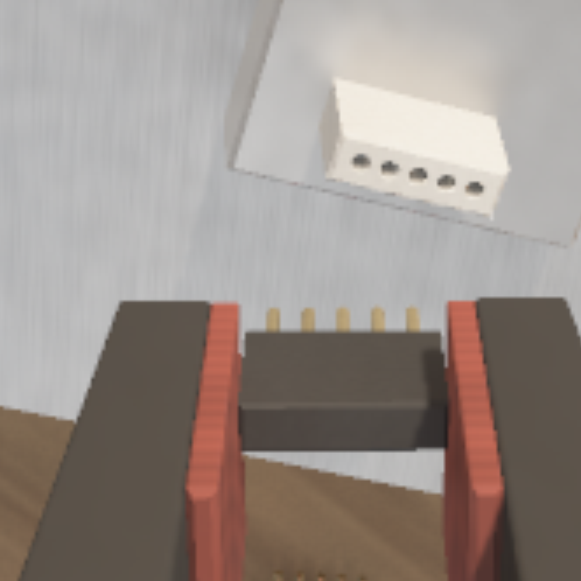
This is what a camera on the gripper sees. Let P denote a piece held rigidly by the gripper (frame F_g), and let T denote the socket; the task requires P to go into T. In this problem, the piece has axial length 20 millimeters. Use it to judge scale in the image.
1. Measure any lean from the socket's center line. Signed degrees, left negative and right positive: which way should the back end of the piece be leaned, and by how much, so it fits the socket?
+2°
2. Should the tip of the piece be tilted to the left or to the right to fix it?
The tip should be tilted to the left.
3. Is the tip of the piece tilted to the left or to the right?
The tip is tilted to the right.
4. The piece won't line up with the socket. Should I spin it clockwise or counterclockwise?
Spin it 17° clockwise.
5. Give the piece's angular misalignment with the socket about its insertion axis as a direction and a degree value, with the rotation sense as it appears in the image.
anticlockwise 17 deg
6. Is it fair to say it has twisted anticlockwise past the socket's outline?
Yes
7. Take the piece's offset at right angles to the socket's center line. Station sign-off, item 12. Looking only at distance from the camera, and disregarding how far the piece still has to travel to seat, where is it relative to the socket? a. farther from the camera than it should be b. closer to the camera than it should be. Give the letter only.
b
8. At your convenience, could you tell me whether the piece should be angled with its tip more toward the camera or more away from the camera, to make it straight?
Toward
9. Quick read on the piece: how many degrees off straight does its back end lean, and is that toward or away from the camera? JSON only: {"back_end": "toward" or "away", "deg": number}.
{"back_end": "toward", "deg": 11}
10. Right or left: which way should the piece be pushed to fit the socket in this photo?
It should be pushed to the right.
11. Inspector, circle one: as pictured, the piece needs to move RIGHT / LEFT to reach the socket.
Right
